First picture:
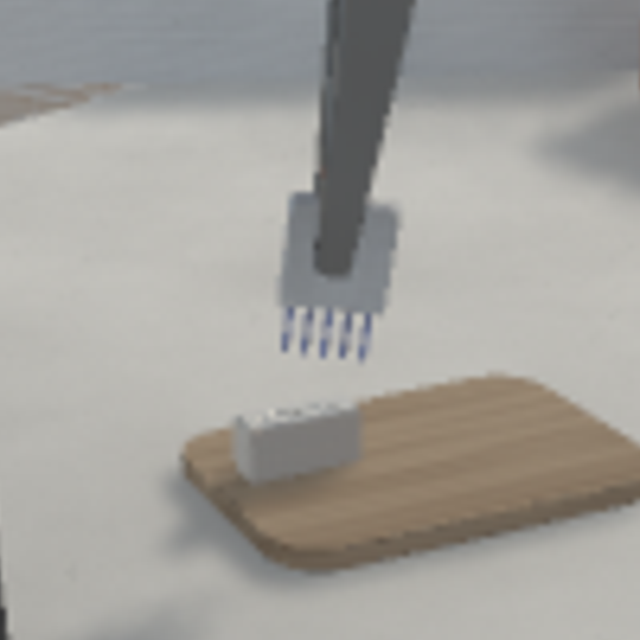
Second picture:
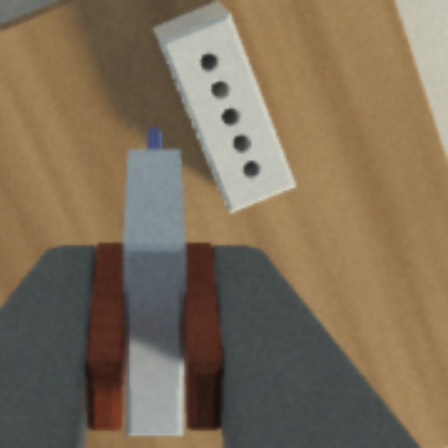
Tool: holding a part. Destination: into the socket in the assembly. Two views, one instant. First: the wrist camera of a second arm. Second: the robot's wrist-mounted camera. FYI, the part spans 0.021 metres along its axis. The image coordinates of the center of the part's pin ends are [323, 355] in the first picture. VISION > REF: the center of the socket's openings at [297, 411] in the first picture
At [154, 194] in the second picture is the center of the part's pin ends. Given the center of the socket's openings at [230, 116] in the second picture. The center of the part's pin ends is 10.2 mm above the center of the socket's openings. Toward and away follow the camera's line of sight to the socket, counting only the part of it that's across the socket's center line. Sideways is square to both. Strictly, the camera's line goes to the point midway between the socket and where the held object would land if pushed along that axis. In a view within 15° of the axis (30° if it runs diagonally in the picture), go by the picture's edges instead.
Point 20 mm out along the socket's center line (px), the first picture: [292, 265]
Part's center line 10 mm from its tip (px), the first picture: [333, 282]
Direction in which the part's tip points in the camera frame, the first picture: [-0.10, 0.79, 0.61]
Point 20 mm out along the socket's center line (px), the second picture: [273, 184]
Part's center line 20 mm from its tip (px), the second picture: [154, 341]
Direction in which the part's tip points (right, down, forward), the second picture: [0.00, -0.46, 0.89]
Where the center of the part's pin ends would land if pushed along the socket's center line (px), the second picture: [145, 158]
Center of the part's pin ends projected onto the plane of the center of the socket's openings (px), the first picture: [325, 429]

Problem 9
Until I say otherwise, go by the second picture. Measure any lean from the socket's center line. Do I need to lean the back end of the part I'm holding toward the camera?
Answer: Yes.

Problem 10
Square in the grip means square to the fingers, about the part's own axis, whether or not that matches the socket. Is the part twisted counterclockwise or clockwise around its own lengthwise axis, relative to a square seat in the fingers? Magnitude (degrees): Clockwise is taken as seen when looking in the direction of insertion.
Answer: 0°

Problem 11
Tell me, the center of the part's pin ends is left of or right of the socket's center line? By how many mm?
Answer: Left, 8.0 mm

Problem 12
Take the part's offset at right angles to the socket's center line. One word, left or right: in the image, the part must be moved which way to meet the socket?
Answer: right

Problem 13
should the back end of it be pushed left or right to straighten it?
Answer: right

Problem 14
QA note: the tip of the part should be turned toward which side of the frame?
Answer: Left

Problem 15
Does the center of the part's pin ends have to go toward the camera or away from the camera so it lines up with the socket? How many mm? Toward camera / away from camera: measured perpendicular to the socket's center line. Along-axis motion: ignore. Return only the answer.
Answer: Toward, 0.4 mm

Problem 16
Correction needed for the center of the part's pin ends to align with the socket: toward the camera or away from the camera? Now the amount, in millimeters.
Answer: Toward, 0.4 mm

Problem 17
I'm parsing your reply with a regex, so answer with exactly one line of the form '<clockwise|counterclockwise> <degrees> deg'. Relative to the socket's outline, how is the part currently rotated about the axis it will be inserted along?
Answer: clockwise 22 deg

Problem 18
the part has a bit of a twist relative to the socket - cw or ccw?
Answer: cw
